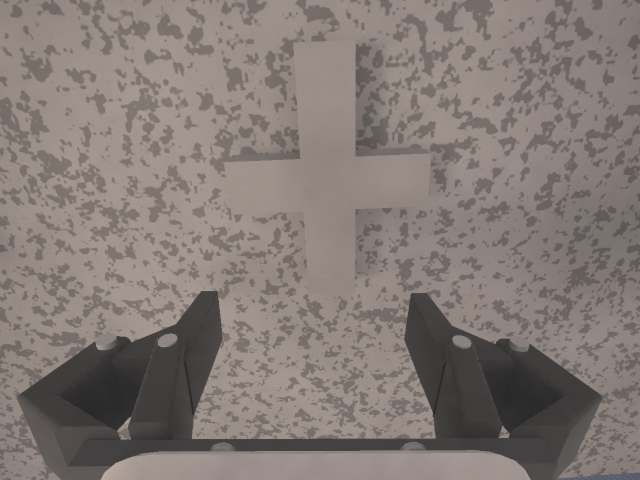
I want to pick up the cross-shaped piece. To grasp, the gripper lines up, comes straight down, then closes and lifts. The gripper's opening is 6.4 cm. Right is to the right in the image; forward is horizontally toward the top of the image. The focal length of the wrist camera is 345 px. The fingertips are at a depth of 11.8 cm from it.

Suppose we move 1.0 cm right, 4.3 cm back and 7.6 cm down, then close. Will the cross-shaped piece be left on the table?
Yes

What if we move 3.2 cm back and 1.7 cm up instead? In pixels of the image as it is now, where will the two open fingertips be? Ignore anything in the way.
[219, 428] and [410, 427]

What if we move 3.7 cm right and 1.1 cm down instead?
[327, 296] and [496, 297]

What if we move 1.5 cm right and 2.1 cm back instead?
[268, 363] and [442, 364]

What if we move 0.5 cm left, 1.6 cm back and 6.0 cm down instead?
[242, 272] and [366, 273]

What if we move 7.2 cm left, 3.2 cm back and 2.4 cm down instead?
[75, 347] and [223, 347]

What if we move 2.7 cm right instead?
[299, 314] and [484, 316]
